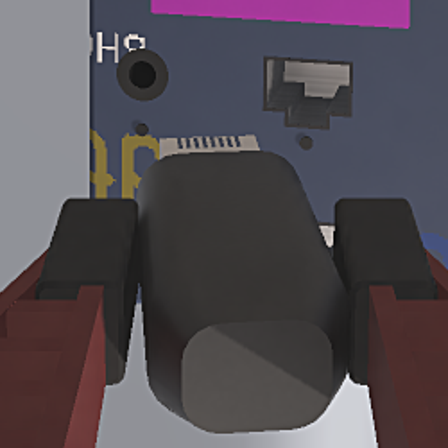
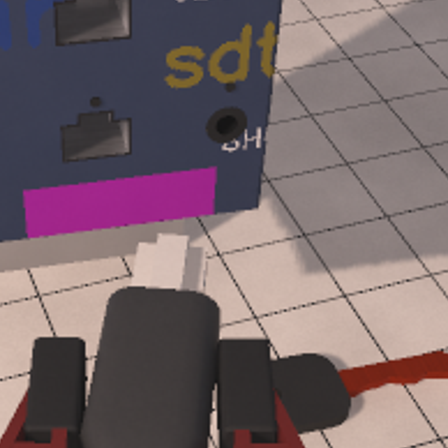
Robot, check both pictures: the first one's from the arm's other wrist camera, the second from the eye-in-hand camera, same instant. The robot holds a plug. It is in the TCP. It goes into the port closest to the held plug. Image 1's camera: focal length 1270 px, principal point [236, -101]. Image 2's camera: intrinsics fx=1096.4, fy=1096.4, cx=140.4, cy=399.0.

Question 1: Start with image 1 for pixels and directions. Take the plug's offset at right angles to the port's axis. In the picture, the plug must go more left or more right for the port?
More right
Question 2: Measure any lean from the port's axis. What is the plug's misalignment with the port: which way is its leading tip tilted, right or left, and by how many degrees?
Left, 18 degrees
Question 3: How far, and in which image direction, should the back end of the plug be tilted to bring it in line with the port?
18° to the left
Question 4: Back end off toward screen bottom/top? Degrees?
Toward screen bottom, 2°
